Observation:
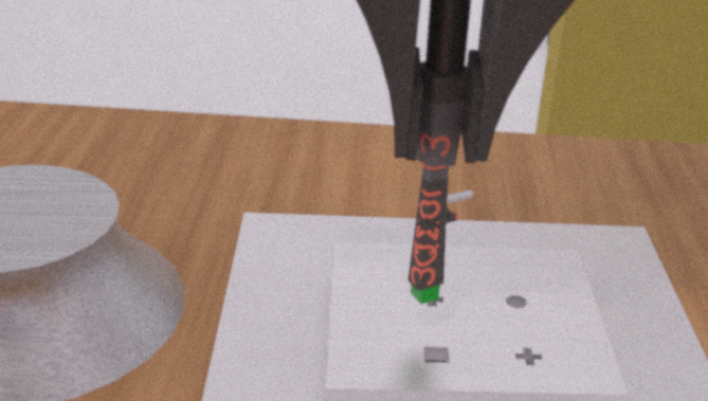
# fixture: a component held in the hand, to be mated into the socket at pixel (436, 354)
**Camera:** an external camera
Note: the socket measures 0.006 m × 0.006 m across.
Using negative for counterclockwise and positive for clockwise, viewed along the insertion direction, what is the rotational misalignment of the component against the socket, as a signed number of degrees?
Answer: -27°
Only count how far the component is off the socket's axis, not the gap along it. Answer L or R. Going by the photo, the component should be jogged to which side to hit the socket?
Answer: R
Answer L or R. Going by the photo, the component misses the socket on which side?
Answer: L
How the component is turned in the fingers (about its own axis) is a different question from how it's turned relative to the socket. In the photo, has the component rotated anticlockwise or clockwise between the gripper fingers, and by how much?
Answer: It has rotated 27° anticlockwise between the fingers.
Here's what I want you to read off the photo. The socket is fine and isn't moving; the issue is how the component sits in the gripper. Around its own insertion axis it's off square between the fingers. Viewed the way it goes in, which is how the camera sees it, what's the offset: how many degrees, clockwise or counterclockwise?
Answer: 27 degrees counterclockwise
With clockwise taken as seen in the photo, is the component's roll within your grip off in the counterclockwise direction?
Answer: Yes
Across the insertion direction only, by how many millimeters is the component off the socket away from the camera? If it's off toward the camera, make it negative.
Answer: +9.0 mm
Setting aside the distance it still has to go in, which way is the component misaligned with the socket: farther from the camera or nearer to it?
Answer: Farther
